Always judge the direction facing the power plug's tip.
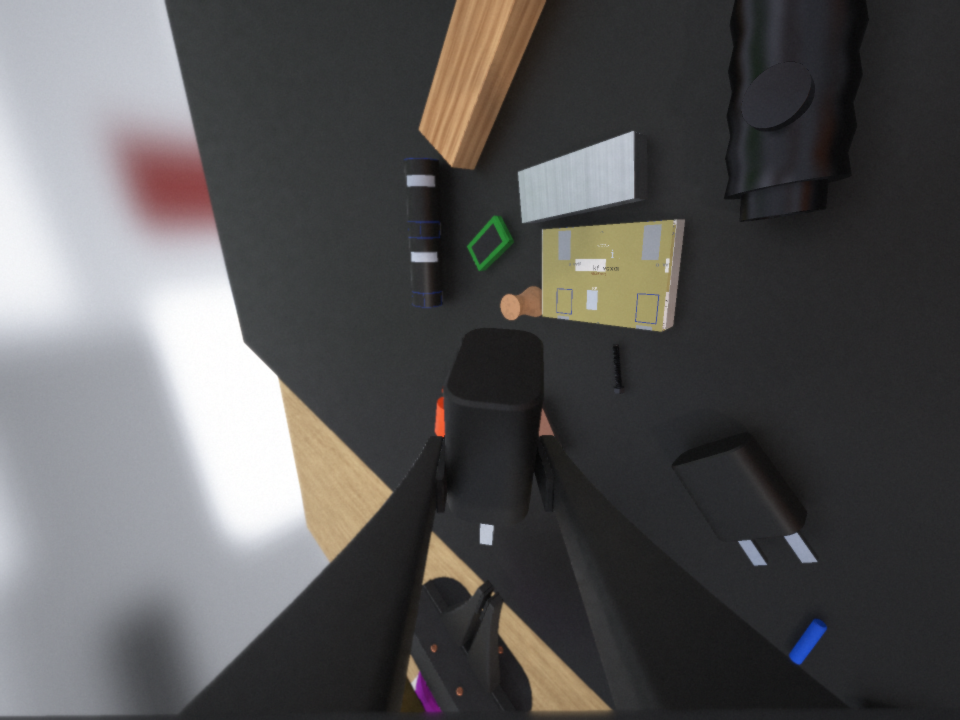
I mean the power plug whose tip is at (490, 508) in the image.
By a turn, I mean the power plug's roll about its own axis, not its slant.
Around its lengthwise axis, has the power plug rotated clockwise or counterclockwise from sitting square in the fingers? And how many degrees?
counterclockwise, 8 degrees
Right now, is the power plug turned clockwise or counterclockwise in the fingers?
counterclockwise
